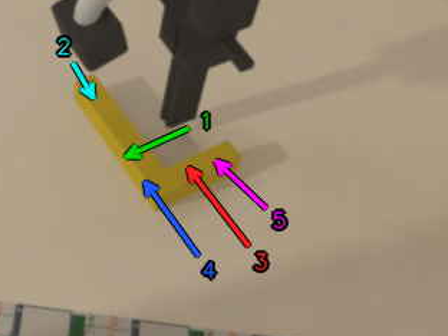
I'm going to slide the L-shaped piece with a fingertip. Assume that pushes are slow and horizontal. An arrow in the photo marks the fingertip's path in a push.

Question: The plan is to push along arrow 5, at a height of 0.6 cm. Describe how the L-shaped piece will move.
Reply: It slides, and turns counterclockwise by about 10° (seen from above).
